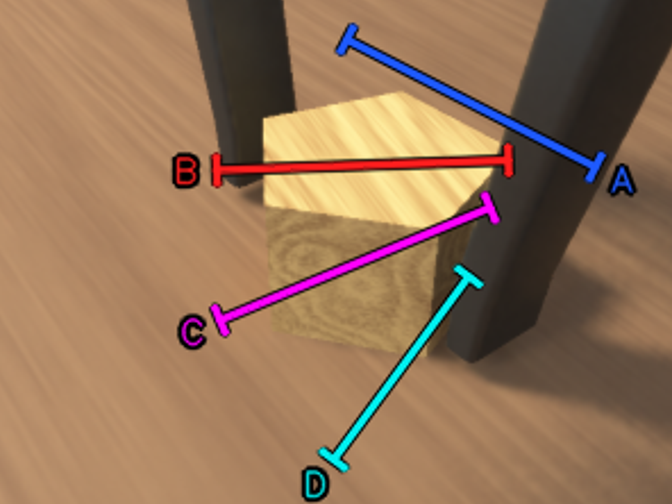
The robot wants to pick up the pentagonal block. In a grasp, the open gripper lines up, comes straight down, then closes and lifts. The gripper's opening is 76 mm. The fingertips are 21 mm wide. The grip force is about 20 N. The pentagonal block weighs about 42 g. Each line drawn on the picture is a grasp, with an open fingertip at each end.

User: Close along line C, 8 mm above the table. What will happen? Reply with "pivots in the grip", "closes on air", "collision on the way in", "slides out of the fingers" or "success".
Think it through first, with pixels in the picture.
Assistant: Open fingertips: (220, 320) and (490, 207)
Way in: clear.
The fingers overlap it by 26 mm from their tips.
Width at the pads: 54 mm
Once gripped, the pads press on it head-on.
Weight: about 42 g
Center of mass: (373, 219), 3 mm horizontally from the middle of where it's gripped
The pads can hold that.
Answer: success
